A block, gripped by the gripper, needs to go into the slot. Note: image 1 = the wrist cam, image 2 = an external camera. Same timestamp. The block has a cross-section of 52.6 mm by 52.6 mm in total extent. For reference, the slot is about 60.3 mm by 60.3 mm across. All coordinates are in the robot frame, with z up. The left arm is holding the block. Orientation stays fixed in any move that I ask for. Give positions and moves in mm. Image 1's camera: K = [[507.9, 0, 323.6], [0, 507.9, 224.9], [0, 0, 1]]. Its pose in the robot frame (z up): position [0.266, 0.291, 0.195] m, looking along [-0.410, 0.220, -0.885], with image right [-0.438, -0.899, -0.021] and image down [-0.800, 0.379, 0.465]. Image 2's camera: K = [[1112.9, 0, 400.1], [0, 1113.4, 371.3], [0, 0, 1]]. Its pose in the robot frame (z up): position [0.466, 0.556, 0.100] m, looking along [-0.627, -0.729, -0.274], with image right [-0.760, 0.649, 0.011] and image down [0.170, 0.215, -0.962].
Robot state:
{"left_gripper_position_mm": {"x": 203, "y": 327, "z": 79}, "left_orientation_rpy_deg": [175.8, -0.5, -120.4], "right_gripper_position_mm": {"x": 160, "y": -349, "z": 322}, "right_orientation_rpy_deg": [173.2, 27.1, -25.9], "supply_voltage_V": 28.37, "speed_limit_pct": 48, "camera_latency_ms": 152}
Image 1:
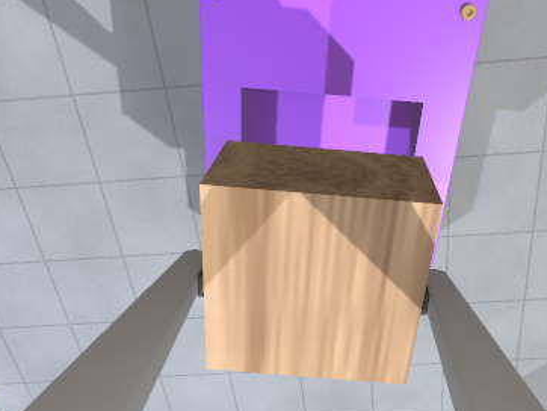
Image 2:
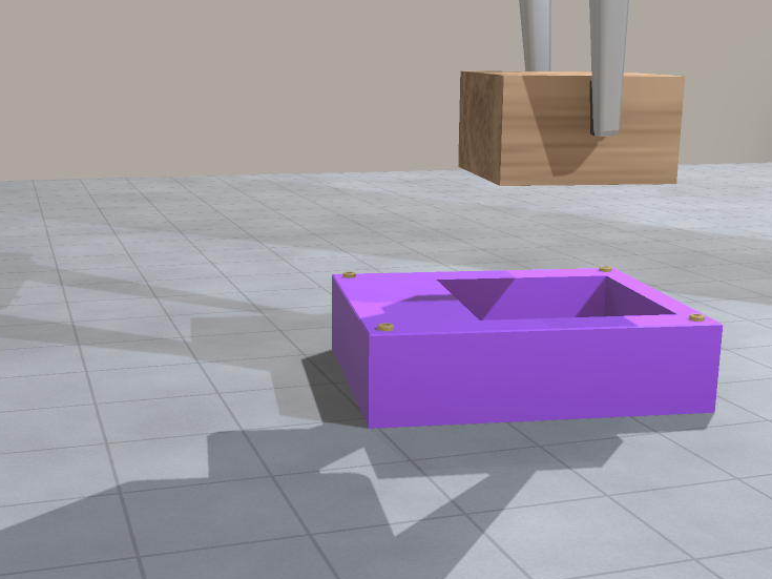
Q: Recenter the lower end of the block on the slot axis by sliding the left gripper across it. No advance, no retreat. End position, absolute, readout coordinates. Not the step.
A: {"x": 204, "y": 325, "z": 79}
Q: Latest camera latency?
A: 152 ms
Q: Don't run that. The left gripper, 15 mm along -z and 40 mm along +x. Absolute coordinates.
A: {"x": 243, "y": 327, "z": 64}
